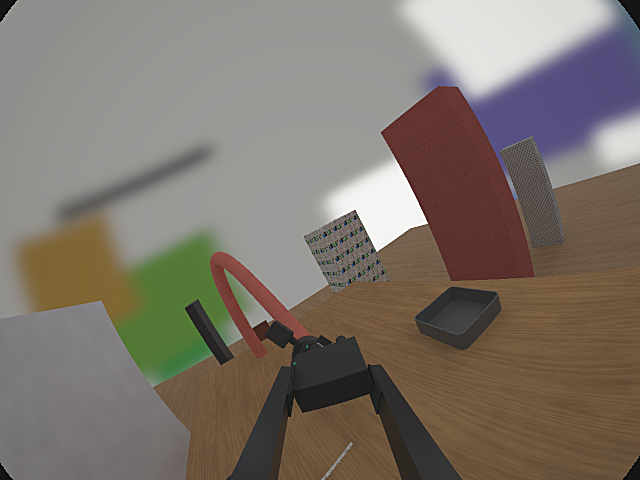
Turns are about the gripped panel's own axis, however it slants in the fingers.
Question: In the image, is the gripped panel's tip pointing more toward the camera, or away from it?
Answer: Away
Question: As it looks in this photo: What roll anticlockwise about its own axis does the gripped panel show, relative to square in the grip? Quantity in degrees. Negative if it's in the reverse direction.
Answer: 19
